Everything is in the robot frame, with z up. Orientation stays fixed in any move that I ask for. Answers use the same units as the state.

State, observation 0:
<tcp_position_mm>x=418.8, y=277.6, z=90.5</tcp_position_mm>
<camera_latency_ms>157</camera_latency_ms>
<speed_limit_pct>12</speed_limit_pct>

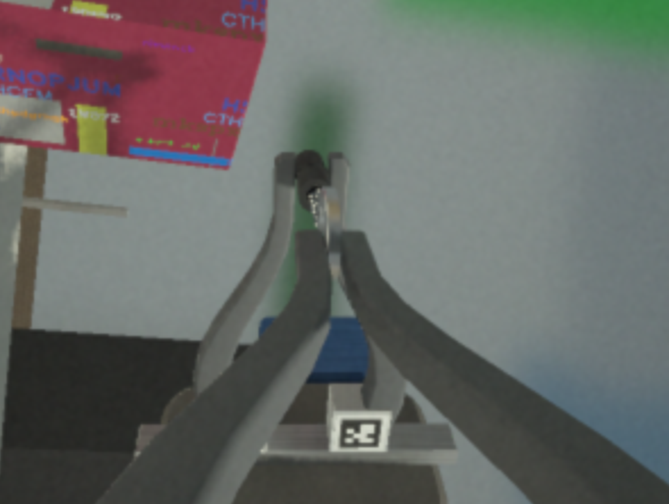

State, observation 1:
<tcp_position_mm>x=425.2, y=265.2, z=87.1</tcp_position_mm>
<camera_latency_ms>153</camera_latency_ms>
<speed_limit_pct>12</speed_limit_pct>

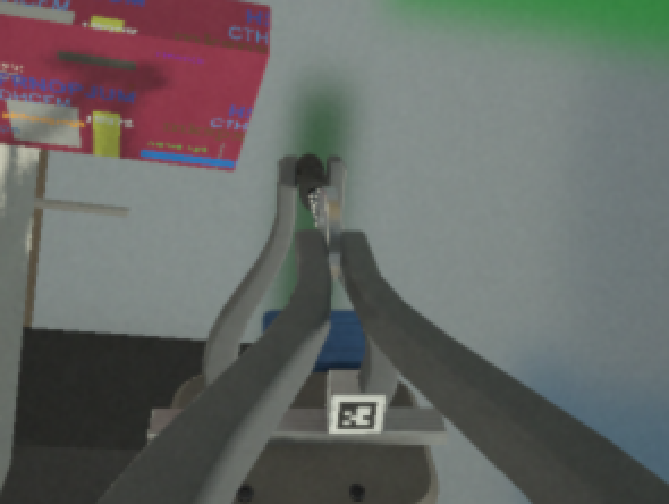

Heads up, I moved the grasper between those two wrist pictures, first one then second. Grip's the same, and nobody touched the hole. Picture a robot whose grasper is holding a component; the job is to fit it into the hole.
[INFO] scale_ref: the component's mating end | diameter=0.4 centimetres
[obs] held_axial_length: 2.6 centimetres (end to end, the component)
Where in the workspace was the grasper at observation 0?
x=418.8, y=277.6, z=90.5
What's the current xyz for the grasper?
x=425.2, y=265.2, z=87.1
